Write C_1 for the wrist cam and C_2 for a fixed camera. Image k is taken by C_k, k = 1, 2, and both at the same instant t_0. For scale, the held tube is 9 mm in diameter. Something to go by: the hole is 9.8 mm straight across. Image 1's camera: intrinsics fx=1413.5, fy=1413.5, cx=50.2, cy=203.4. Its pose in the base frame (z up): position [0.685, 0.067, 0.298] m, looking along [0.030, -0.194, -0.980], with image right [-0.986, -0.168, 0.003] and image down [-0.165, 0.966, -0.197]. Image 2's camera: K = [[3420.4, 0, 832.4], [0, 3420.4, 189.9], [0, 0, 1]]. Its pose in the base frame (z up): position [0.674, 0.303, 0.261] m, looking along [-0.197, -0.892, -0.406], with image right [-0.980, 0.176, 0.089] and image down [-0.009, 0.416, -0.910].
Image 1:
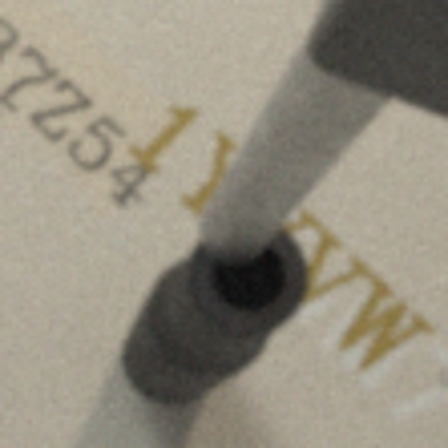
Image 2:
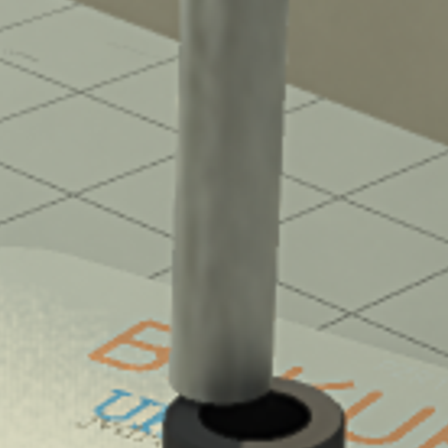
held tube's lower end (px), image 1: [233, 228]
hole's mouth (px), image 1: [248, 274]
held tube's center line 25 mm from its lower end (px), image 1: [267, 180]
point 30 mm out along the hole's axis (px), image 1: [287, 234]
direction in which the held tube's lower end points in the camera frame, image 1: [-0.03, 0.23, 0.97]
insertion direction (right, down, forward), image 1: [0.00, 0.20, 0.98]
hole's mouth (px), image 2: [255, 415]
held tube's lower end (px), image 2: [220, 381]
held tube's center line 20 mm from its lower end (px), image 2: [228, 172]
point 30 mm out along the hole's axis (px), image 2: [262, 98]
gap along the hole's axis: 0.3 mm
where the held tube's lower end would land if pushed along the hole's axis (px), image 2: [220, 384]
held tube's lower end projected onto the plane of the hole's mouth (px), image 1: [232, 228]
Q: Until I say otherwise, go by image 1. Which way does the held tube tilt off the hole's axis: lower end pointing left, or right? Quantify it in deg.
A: 1.4° left
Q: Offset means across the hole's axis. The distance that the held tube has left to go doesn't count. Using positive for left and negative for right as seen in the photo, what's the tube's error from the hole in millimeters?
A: +1.9 mm
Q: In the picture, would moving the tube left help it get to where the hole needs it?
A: No
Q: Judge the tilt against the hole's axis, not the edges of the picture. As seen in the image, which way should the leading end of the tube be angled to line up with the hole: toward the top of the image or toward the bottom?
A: top
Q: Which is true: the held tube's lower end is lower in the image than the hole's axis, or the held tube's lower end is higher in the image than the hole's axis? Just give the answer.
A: higher
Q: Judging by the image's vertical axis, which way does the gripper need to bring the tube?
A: Down
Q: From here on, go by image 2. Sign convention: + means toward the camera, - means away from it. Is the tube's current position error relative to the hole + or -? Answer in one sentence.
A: The error is -.
